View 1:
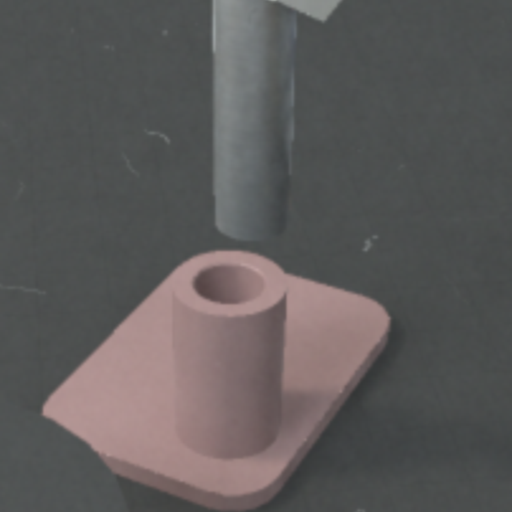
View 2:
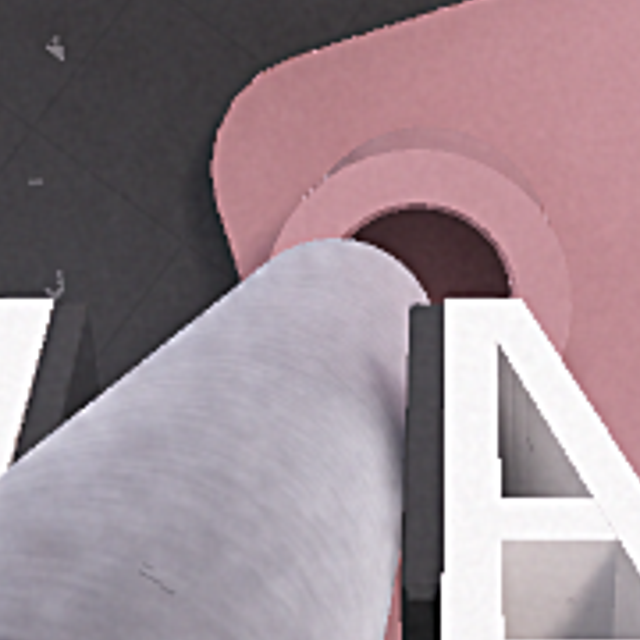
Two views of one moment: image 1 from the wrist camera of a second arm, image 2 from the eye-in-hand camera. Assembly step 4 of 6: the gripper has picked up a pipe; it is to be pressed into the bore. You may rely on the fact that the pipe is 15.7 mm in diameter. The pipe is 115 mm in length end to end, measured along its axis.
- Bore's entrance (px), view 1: (229,282)
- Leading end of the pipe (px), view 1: (252,219)
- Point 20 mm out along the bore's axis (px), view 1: (230,203)
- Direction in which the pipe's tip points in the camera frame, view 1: [0.02, 0.71, 0.71]
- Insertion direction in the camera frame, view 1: [0.01, 0.73, 0.69]
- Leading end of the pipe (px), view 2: (333,342)
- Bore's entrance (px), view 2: (417,303)
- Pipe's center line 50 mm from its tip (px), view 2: (261,462)
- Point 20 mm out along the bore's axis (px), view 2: (411,338)
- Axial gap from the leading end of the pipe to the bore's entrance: 18.4 mm
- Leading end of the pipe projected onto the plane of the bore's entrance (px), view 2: (346,310)
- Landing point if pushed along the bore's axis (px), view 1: (250,292)
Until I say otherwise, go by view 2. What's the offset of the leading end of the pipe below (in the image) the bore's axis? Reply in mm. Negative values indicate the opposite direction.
0.6
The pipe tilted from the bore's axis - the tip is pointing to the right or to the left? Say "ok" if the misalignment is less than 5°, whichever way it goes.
ok
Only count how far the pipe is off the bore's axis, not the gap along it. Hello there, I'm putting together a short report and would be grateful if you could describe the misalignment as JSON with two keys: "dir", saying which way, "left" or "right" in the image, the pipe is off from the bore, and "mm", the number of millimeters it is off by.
{"dir": "left", "mm": 5.9}
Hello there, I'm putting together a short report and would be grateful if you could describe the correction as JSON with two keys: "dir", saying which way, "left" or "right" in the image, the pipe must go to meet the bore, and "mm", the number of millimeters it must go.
{"dir": "right", "mm": 5.9}
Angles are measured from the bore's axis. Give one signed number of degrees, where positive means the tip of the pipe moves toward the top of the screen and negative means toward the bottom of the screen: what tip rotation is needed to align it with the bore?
1.6
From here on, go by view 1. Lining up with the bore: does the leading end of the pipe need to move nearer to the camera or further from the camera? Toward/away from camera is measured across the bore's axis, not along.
Further
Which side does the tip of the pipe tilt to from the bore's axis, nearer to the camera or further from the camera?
Further
